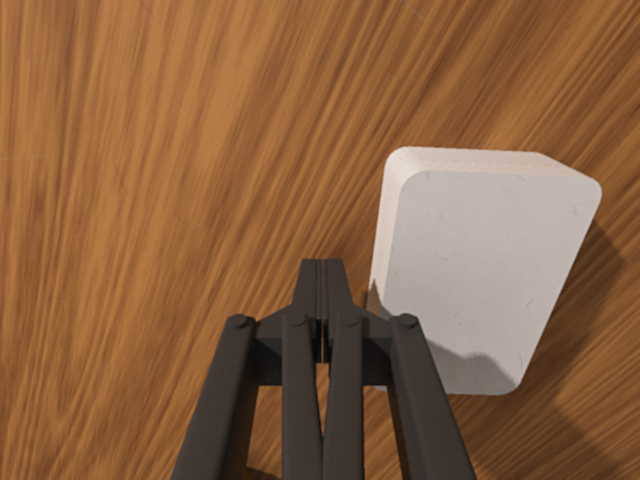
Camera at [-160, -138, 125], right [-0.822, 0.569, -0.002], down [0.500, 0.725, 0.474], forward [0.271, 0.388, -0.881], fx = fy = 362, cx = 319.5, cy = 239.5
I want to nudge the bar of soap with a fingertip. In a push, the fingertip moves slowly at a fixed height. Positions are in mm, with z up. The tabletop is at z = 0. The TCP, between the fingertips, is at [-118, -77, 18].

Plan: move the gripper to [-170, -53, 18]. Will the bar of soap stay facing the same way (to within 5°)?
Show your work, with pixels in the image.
The push goes from [322, 279] to [485, 257].
In the image, it goes mostly right.
The center of mass is at [455, 280]. Projected to the push's height, it's at [459, 286].
The push's line passes above the center of mass.
Pushing right, above the center of mass, turns it clockwise.
Answer: No

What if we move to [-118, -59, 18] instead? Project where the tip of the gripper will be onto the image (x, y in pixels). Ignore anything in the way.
[349, 312]
